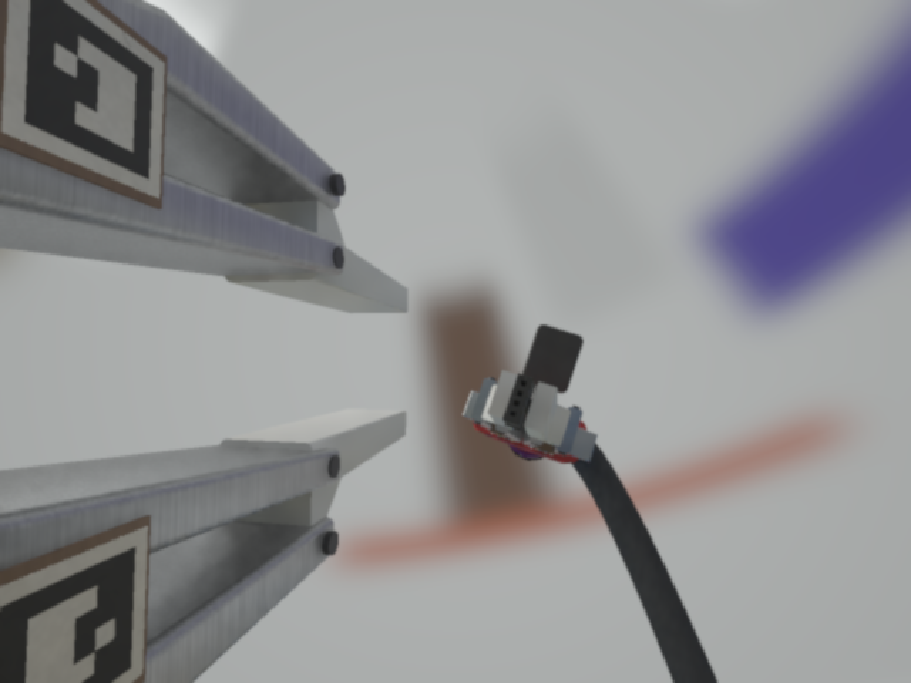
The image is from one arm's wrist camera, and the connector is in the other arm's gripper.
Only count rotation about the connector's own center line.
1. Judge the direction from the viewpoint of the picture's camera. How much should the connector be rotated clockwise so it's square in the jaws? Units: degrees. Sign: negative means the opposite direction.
0
